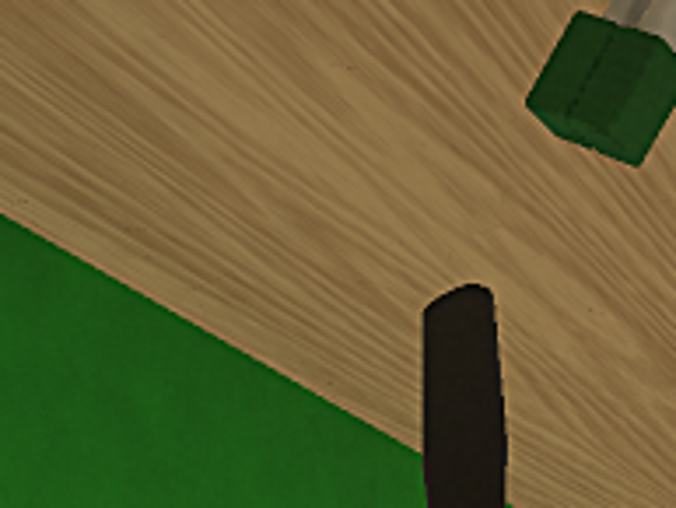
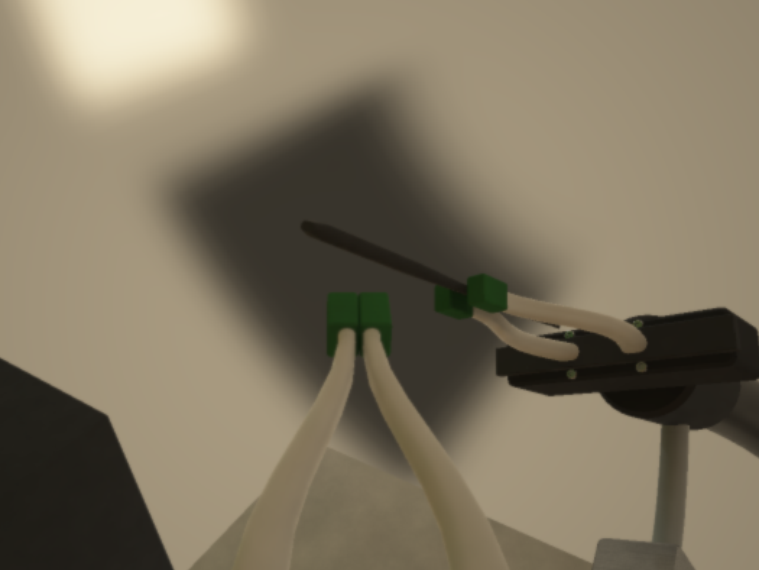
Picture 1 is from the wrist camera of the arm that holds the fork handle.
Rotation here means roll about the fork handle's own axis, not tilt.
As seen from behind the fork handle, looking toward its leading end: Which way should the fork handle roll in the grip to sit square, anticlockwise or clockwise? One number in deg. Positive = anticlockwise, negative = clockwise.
-25.5
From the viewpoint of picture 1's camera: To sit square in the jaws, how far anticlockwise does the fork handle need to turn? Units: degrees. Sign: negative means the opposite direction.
-25.5
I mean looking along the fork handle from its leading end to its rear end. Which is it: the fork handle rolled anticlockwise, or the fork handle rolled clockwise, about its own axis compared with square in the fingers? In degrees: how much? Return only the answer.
25.5° clockwise
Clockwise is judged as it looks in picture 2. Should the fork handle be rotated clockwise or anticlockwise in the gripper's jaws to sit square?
Anticlockwise
